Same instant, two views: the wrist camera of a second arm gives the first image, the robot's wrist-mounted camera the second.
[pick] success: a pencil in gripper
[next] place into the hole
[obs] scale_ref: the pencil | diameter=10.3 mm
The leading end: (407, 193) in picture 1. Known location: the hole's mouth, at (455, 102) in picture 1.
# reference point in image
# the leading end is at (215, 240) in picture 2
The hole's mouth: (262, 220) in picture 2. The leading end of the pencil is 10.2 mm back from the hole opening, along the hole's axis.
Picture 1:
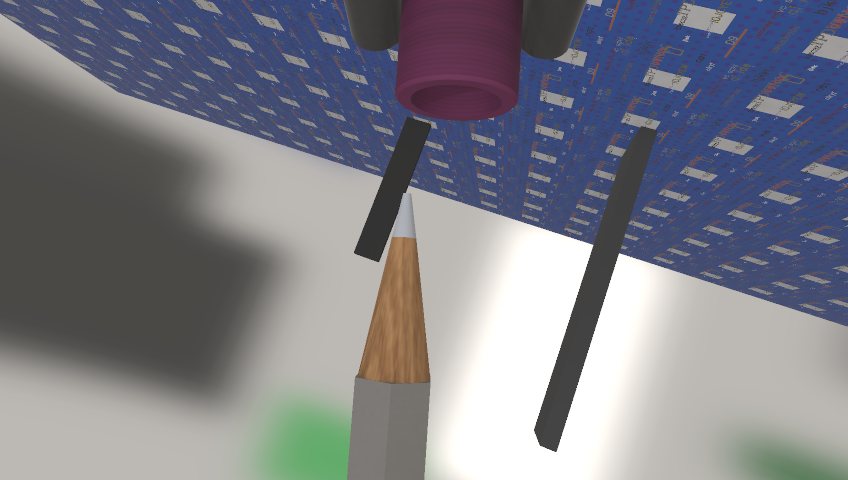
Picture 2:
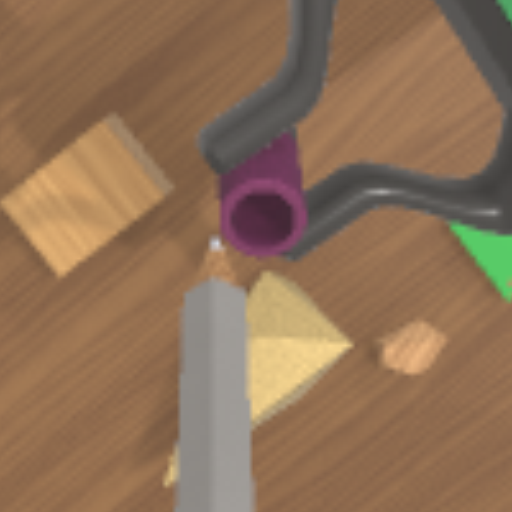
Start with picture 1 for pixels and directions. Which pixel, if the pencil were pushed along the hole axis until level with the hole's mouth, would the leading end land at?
(412, 115)
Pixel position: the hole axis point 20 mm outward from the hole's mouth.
(445, 272)
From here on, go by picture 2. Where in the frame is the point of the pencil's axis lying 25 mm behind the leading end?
(215, 315)
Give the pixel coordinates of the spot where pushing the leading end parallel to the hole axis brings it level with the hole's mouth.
(215, 213)
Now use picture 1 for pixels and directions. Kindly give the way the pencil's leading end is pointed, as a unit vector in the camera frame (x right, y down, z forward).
[0.07, -0.99, 0.10]
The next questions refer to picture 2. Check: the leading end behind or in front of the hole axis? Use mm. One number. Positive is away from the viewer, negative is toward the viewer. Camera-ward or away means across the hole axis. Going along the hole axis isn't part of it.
-1.5
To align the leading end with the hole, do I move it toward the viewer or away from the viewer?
away
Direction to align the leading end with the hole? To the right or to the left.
right
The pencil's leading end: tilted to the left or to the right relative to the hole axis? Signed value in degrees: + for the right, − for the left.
0
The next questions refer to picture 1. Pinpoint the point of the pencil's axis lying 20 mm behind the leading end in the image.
(395, 353)
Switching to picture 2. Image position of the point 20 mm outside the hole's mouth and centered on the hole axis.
(266, 275)
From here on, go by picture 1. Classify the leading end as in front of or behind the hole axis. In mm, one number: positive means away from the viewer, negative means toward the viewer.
5.9
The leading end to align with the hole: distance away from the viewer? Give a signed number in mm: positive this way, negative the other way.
-5.9
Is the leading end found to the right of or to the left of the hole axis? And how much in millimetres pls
5.2 mm left
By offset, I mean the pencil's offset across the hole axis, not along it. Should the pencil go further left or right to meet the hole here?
right
